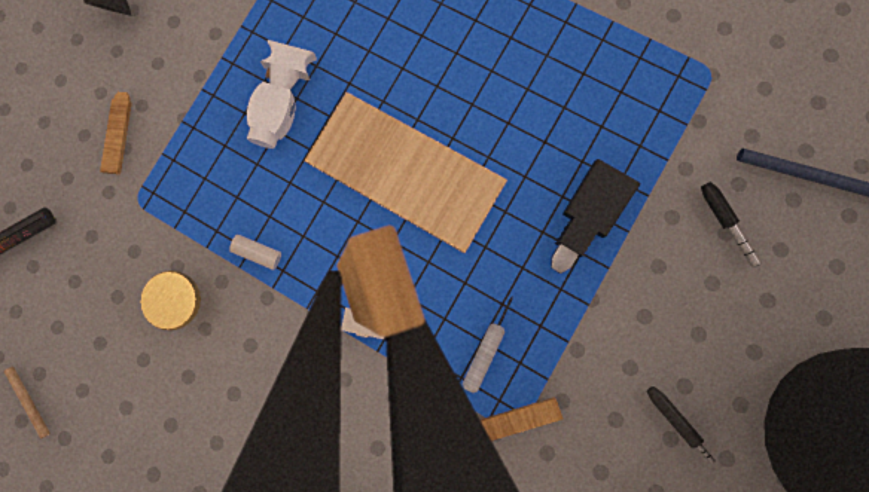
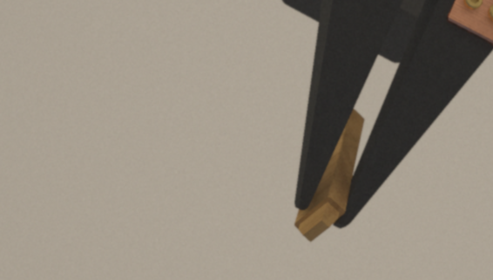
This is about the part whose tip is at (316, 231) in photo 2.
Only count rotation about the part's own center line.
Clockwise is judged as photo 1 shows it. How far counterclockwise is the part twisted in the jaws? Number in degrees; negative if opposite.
19

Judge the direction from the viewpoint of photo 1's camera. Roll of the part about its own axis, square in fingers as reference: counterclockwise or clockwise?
Counterclockwise

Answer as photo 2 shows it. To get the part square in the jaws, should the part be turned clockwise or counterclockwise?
Counterclockwise

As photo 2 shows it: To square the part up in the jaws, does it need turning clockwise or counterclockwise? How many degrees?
Counterclockwise, 19°
